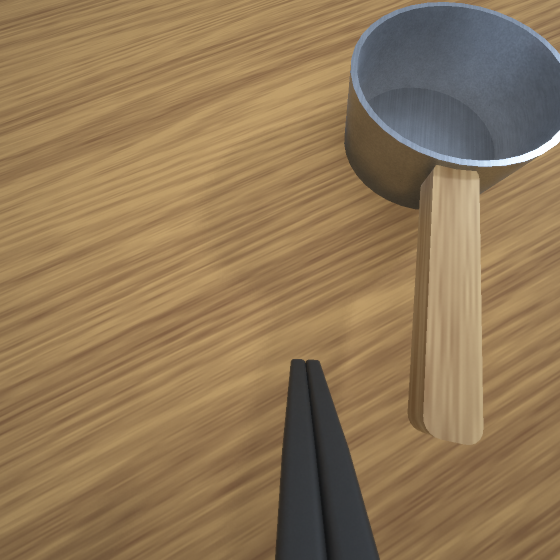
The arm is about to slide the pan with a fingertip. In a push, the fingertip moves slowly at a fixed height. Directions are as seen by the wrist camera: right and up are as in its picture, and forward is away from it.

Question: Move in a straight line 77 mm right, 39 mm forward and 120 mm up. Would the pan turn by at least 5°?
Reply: No.

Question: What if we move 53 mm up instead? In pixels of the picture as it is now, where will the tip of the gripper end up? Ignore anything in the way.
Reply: [304, 232]

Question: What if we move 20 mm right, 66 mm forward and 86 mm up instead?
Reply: [327, 195]

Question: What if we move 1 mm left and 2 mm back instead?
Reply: [303, 366]

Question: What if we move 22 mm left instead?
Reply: [249, 364]
